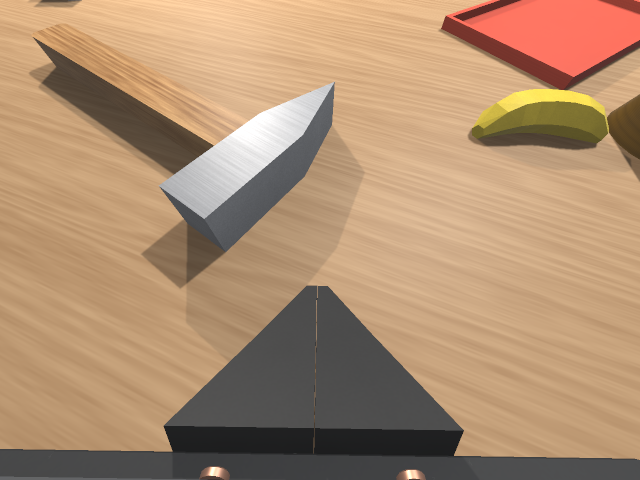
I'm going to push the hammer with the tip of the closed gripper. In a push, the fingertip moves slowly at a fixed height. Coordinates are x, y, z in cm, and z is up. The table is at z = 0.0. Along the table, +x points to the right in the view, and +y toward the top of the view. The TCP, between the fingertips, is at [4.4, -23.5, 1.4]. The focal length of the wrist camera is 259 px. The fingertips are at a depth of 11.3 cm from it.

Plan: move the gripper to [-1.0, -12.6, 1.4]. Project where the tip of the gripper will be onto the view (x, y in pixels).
[235, 130]

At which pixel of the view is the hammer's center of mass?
[244, 155]

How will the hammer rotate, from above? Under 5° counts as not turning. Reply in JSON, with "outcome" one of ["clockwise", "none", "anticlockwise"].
{"outcome": "none"}
